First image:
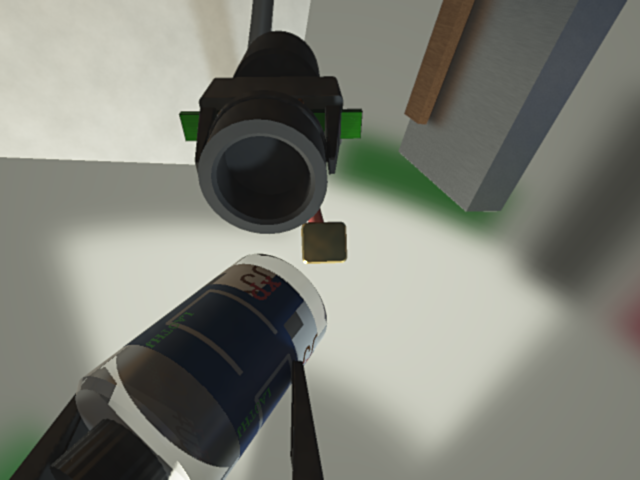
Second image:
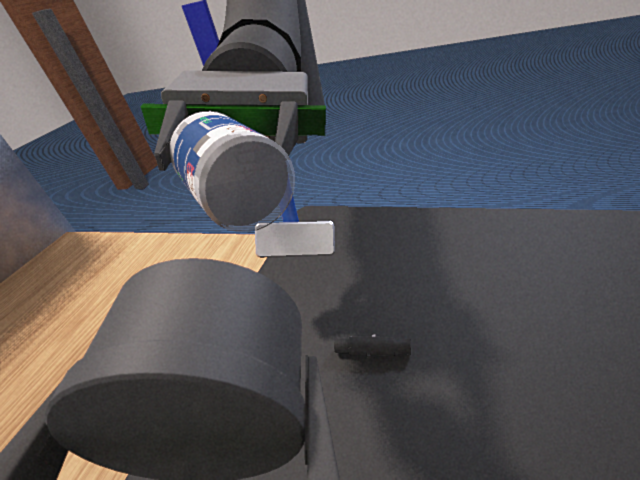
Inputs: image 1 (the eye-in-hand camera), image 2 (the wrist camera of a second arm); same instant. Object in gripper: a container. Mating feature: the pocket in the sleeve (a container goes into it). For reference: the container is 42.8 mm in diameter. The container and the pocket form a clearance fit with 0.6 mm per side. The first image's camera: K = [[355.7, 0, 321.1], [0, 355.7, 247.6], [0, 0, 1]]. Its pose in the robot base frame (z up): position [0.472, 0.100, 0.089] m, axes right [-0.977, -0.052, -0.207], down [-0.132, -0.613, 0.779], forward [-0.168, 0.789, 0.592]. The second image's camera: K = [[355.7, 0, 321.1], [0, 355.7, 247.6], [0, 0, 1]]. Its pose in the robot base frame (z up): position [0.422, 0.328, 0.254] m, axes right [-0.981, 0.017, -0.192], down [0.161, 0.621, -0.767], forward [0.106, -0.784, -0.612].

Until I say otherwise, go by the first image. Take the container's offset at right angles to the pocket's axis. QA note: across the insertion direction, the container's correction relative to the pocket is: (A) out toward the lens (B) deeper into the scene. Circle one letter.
A
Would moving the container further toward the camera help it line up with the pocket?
Yes
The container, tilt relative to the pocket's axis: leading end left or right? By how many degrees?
Right, 30°
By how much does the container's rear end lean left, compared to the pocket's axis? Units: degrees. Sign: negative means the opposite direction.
30
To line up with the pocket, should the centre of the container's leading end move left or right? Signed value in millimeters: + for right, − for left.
-11
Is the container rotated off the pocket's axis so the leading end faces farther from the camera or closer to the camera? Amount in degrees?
Farther, 4°
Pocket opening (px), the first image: x=264, y=183
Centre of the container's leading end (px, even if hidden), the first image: x=278, y=301
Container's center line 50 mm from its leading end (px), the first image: x=177, y=406
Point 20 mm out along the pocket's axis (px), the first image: x=260, y=207
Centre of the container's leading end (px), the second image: x=251, y=188
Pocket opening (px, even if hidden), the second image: x=212, y=324
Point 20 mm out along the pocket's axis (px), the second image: x=223, y=281
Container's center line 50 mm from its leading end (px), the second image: x=217, y=158
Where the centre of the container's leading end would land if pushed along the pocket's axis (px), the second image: x=228, y=285
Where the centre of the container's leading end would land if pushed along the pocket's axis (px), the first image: x=283, y=215
